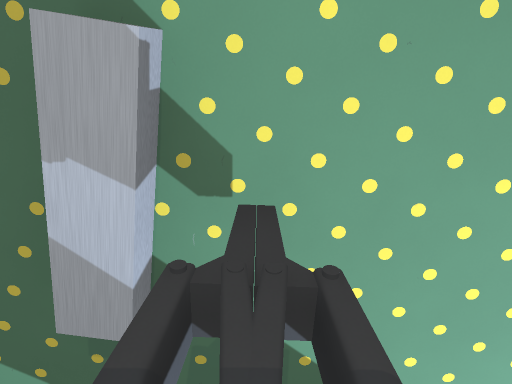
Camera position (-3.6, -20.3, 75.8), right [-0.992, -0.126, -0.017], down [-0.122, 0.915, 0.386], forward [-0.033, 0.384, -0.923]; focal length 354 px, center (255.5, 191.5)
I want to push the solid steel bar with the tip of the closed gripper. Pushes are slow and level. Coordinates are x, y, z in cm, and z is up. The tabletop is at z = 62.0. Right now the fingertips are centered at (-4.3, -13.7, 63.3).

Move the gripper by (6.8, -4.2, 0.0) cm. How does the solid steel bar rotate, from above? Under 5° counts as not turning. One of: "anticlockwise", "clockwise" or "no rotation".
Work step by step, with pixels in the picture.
The push goes from (256, 225) to (77, 95).
In the picture, it goes mostly left.
The center of mass is at (105, 193).
The push's line passes above the center of mass.
Pushing left, above the center of mass, turns it counterclockwise.
Answer: anticlockwise

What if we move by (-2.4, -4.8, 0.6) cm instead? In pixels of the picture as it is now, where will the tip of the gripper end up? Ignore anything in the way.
(344, 115)

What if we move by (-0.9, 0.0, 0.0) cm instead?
(279, 228)

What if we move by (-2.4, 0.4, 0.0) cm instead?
(314, 240)

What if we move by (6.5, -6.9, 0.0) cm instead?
(80, 10)
